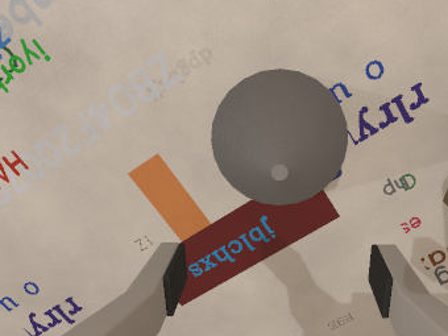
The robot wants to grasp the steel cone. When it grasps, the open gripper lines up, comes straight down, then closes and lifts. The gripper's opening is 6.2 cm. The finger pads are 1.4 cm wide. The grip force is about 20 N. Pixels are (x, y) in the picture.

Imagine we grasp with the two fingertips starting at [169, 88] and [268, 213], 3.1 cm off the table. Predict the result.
A finger catches its edge, and pushes it aside.
